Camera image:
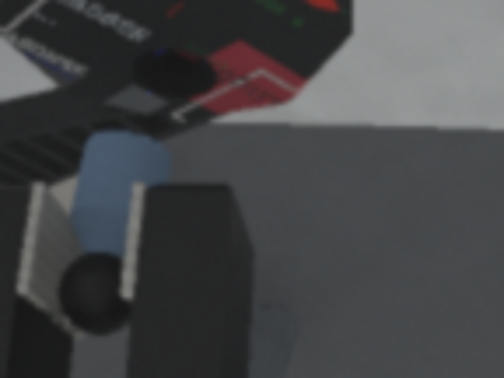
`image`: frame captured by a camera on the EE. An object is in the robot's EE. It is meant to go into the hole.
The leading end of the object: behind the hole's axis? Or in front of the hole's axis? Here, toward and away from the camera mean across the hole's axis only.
Behind

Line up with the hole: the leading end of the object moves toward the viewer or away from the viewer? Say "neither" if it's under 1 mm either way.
Toward

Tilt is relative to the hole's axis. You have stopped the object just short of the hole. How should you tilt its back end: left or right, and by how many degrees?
Right, 3°

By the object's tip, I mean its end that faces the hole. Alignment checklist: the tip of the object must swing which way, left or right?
left
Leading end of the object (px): (129, 150)
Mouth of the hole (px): (173, 74)
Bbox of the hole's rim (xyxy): [129, 49, 218, 98]
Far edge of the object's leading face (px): (128, 166)
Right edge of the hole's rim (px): (218, 81)
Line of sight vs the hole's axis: 59 degrees
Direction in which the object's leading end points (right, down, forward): [0.09, -0.92, 0.37]
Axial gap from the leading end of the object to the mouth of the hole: 10.2 mm
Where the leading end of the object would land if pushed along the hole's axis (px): (140, 87)
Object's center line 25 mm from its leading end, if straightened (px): (106, 322)
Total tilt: 4 degrees
